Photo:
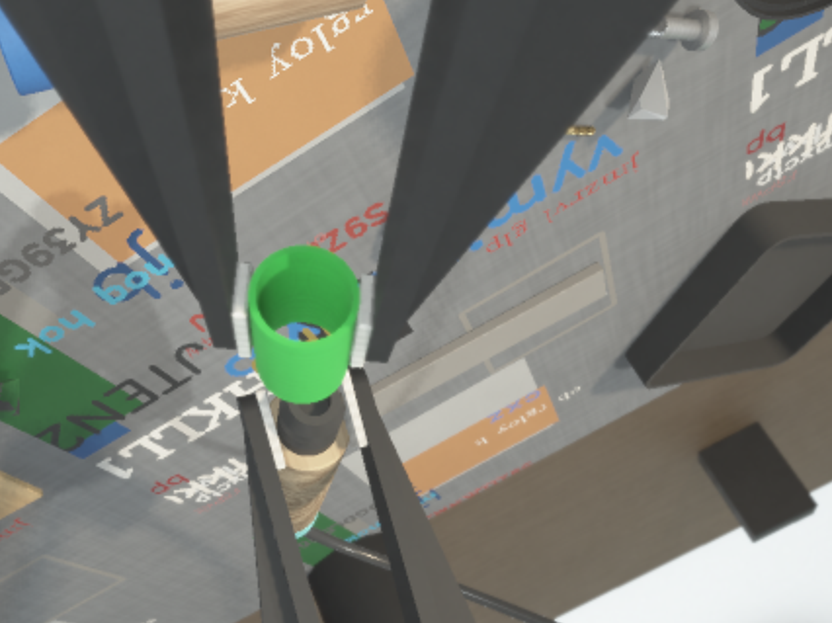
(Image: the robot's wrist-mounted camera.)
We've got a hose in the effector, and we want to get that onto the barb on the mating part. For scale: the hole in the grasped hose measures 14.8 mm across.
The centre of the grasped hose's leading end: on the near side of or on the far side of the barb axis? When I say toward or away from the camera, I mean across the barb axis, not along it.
Near side

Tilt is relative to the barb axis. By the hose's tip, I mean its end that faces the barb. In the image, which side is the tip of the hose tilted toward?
Right

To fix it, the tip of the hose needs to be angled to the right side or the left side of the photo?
It needs to be angled to the left side.
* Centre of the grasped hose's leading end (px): (301, 359)
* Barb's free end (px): (314, 400)
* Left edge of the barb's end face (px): (288, 394)
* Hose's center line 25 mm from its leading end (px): (304, 303)
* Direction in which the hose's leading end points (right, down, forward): [-0.08, 0.25, 0.97]
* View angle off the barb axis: 20 degrees
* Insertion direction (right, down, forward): [-0.14, 0.28, 0.95]
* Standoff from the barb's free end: 24.2 mm
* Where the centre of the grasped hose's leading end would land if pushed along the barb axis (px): (293, 402)
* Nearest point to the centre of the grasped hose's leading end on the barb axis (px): (325, 357)
